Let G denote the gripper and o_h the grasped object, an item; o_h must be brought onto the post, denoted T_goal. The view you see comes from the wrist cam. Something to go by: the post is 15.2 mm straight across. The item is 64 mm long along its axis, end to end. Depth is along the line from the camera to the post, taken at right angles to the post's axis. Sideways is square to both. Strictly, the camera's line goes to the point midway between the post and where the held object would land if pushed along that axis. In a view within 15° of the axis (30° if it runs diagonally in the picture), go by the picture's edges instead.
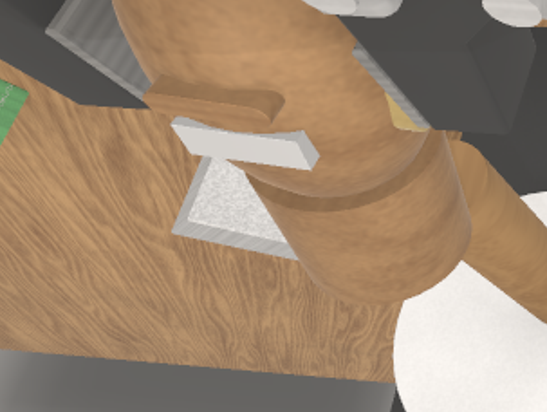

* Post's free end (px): [440, 180]
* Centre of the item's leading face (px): [391, 239]
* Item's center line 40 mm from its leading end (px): [308, 57]
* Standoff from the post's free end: 5.3 mm
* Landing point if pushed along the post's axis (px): [407, 250]
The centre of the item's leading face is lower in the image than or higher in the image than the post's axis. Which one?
Lower
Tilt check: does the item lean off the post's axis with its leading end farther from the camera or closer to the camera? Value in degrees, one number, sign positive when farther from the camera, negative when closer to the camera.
0
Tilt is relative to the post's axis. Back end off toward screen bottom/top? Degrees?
Toward screen top, 16°
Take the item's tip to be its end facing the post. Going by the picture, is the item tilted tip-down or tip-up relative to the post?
tip-down
